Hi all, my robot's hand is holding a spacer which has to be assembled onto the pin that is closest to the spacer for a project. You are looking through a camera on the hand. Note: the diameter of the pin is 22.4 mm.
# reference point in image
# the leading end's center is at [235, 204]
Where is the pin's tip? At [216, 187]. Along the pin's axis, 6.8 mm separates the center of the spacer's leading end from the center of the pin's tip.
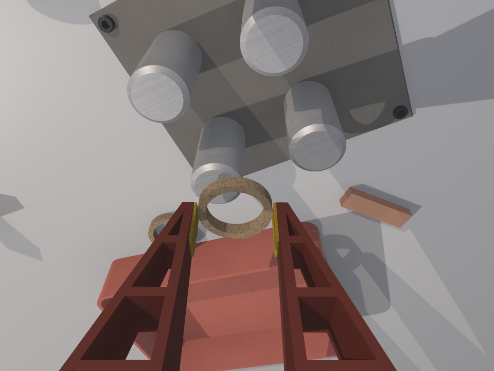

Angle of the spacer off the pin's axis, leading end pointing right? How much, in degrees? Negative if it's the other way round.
-2

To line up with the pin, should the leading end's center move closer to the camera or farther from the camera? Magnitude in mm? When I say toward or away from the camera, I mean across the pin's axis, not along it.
closer, 2 mm

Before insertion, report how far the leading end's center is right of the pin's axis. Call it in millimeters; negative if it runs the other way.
9

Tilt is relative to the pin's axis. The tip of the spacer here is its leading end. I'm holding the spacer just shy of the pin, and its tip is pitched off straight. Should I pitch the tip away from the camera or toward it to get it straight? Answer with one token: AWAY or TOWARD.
AWAY

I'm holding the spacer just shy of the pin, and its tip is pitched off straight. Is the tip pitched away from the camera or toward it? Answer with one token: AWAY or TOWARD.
TOWARD

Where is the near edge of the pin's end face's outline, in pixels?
[217, 170]

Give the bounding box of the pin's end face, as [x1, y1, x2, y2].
[194, 169, 237, 203]

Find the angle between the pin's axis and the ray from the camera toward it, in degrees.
40°

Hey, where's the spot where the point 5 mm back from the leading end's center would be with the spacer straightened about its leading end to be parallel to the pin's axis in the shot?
[234, 212]

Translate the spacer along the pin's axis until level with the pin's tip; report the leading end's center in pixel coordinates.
[236, 193]
